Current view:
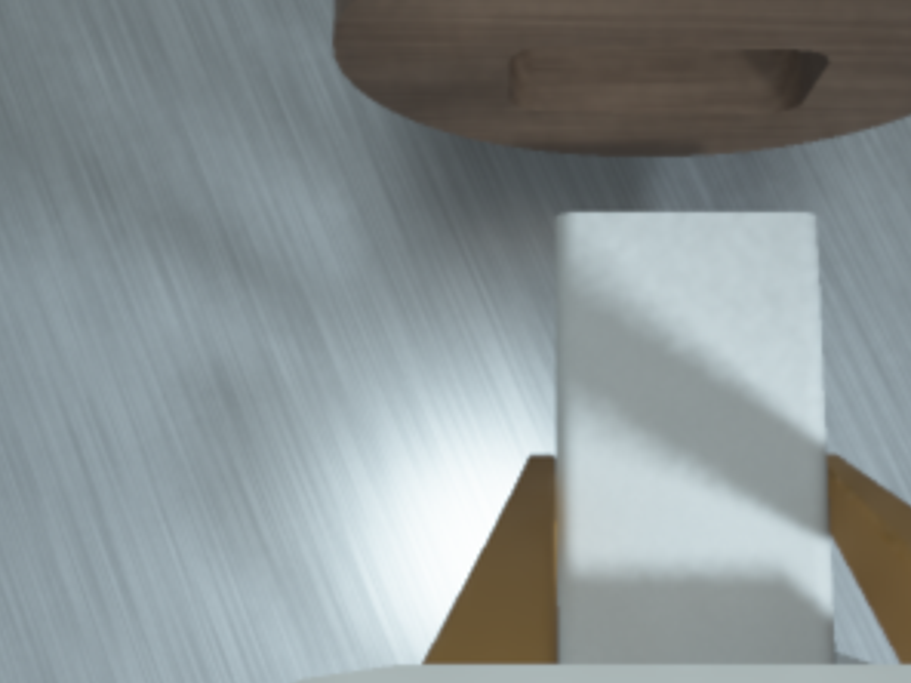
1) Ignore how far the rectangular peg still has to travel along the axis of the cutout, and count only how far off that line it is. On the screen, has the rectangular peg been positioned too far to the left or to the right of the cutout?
It has been positioned too far to the right.

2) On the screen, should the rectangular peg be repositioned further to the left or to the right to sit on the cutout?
It should be repositioned further to the left.

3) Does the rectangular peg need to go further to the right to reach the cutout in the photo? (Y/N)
N

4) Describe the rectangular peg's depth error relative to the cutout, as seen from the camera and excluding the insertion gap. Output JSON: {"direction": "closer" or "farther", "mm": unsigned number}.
{"direction": "farther", "mm": 17.4}

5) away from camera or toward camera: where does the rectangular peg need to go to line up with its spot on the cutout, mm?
toward camera, 17.4 mm
